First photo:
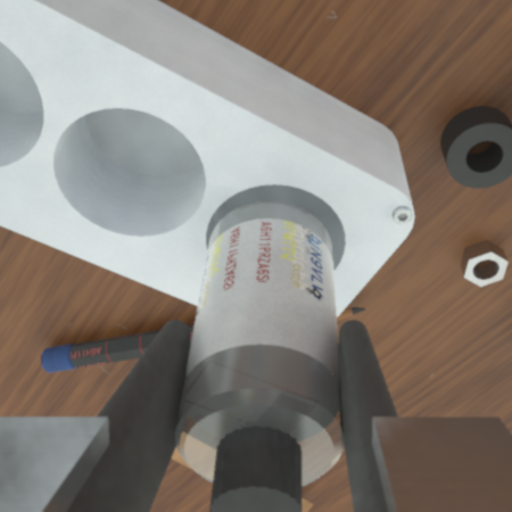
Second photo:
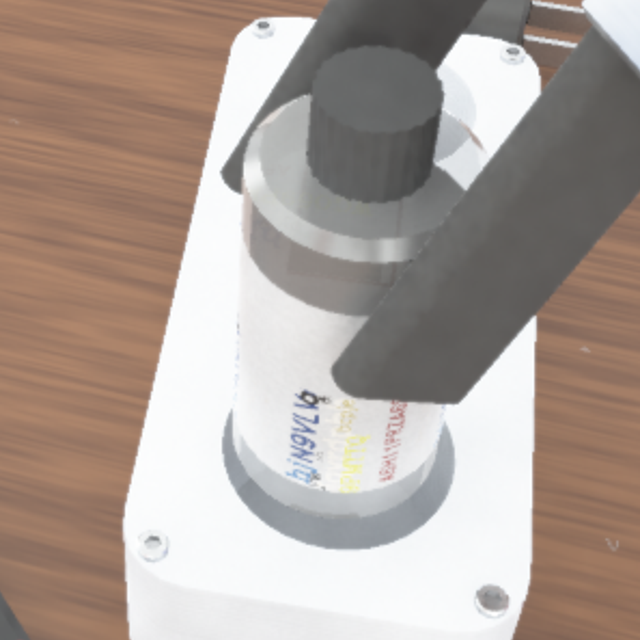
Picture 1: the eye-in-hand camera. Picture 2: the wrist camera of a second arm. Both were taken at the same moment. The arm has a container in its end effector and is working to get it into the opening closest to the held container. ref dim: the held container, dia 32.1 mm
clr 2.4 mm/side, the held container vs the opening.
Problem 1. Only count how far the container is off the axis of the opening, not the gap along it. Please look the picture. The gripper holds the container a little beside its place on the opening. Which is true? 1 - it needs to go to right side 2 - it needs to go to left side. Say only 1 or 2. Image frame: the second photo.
1
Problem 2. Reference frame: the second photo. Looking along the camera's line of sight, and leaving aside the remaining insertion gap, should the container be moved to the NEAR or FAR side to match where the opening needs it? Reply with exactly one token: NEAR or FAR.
NEAR
